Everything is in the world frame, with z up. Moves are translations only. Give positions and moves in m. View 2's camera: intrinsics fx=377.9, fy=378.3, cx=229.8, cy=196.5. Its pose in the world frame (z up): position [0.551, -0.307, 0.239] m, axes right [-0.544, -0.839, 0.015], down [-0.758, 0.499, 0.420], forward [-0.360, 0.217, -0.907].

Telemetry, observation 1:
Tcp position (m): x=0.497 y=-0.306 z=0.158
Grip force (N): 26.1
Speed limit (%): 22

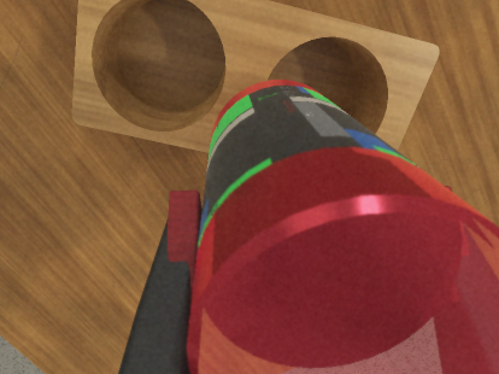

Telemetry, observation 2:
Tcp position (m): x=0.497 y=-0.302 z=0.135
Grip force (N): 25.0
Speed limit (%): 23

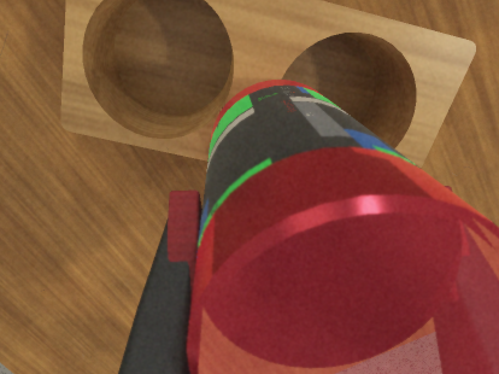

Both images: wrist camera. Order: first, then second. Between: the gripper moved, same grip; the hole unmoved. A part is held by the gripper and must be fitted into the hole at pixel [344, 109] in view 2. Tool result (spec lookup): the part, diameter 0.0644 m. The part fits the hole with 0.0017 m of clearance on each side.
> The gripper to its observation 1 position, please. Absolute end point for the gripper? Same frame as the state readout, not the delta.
x=0.497 y=-0.306 z=0.158
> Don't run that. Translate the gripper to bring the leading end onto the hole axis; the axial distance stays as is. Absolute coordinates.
x=0.495 y=-0.339 z=0.135
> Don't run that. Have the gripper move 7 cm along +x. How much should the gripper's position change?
x=0.070 y=0.000 z=0.000
